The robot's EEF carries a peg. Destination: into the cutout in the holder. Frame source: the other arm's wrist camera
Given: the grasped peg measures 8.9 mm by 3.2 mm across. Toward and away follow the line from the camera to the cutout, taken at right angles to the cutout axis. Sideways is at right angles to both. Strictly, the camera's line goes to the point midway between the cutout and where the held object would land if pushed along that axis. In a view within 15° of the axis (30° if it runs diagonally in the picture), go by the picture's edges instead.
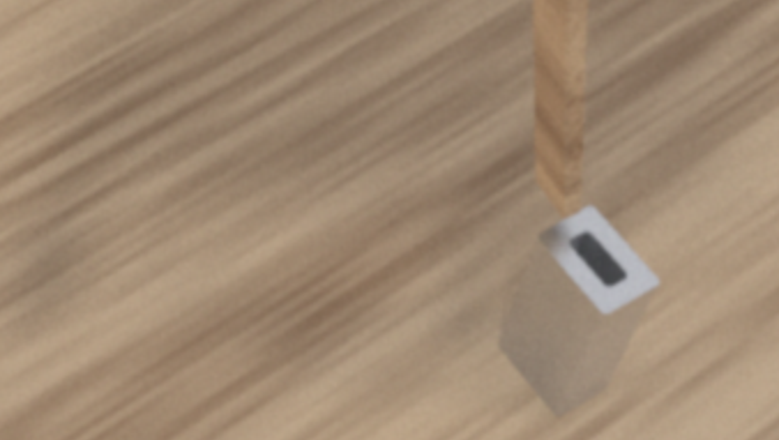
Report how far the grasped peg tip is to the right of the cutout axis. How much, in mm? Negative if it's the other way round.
-9.2
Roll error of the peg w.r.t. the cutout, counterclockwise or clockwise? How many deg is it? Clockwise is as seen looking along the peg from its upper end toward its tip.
Clockwise, 8°
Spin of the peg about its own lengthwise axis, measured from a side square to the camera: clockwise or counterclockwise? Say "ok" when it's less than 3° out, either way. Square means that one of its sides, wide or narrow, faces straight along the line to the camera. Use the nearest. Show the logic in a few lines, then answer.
Across its tip, its midline runs from (548, 199) to (567, 190)
Square to the camera, that would run from (547, 194) to (568, 194)
So it's rolled about 31° counterclockwise
=> Counterclockwise
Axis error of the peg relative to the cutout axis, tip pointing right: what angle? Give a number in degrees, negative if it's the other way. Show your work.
Tip at (558, 194)
30 mm back along its center line: (559, 87)
If it were straight, that would be at (600, 80)
The difference has a component of 35.4 px left
At about 7.24 px/mm, that's 35.4 / 7.24 = 4.9 mm
Its upper end leans asin(4.9 / 30) = 9° that way, so its tip points right
=> 9
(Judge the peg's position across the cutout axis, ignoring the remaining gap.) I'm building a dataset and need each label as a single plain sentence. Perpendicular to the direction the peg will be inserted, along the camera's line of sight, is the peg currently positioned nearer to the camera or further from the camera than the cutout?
It is positioned further from the camera.
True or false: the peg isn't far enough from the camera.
False
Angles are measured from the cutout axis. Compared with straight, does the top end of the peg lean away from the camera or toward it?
toward
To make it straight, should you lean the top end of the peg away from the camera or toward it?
away
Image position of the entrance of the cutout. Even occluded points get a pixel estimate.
(597, 258)
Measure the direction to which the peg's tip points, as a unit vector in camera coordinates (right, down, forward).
[0.24, 0.49, 0.84]
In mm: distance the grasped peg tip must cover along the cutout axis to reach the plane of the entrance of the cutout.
3.7 mm
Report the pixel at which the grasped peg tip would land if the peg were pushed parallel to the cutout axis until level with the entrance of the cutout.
(553, 207)
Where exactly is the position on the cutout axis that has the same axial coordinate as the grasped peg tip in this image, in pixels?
(603, 246)
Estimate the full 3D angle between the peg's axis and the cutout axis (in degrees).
11°
